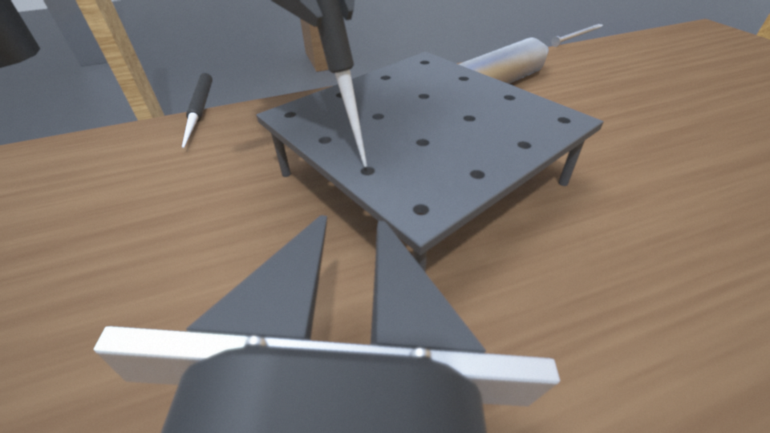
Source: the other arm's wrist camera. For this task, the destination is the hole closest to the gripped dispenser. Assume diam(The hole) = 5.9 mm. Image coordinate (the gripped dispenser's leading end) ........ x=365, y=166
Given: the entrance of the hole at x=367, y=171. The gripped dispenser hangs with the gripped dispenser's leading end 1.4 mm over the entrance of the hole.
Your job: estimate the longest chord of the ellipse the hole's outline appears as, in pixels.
15 px
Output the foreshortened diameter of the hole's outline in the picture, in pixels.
9 px
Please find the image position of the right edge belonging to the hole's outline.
x=375, y=170
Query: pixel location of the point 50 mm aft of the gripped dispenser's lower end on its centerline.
x=331, y=28
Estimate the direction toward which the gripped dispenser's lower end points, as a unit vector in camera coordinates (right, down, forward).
[0.20, 0.86, 0.48]
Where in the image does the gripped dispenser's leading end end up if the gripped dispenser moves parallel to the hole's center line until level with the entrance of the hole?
x=365, y=168
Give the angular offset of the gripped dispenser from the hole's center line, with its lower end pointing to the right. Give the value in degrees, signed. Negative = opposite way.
9
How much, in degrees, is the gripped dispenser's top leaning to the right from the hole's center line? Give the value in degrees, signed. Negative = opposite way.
-9
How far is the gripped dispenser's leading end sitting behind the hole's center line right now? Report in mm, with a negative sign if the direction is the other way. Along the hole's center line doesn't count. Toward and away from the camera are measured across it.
2
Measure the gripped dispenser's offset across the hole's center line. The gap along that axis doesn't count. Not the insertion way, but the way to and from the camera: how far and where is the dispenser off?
2 mm too far from the camera
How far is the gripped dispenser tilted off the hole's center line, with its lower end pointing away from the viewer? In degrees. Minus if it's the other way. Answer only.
-15
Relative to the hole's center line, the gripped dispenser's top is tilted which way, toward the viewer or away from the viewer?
Away
